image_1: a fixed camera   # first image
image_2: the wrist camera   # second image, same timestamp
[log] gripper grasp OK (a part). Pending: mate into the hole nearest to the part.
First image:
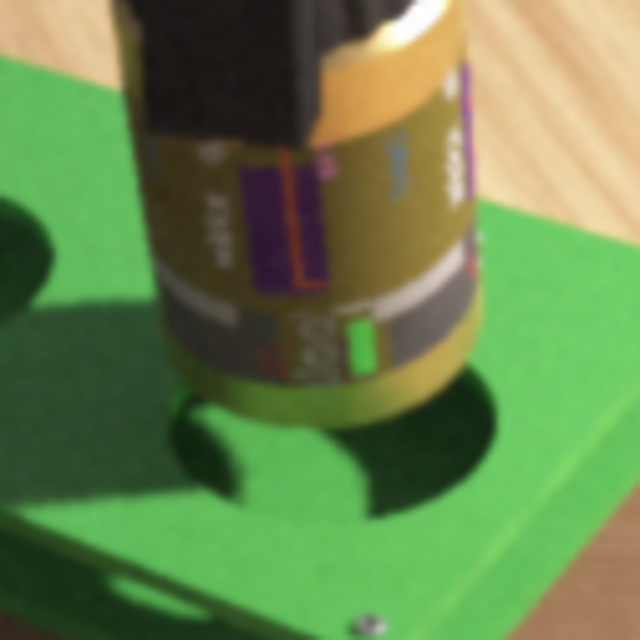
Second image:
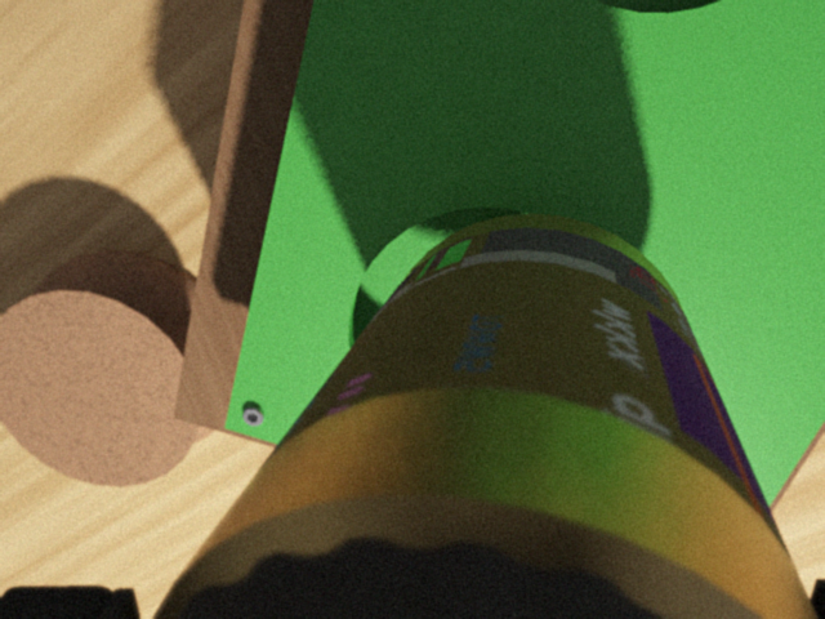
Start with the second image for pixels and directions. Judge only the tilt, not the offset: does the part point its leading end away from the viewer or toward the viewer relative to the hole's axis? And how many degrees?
Away, 2°

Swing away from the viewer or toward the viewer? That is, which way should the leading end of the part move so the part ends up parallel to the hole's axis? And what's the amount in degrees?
Toward, 2°

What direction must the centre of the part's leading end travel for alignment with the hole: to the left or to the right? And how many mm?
Left, 8.0 mm

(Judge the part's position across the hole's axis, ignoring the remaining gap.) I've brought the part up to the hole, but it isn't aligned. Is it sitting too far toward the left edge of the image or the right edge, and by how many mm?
The right edge, 8.0 mm

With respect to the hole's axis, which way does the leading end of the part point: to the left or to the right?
Right

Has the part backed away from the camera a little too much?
No
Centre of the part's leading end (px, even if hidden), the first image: (321, 324)
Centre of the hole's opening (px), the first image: (330, 417)
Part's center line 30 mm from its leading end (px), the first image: (306, 184)
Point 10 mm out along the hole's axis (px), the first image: (328, 368)
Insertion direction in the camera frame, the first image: [0.12, 0.82, 0.56]
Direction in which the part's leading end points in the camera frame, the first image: [0.17, 0.74, 0.65]
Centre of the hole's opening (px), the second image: (483, 342)
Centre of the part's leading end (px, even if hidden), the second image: (530, 357)
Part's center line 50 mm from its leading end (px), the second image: (501, 570)
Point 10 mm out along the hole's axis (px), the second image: (484, 365)
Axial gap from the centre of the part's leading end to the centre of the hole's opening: 12.7 mm
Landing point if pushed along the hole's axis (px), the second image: (525, 328)
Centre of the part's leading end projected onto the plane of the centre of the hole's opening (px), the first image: (323, 386)
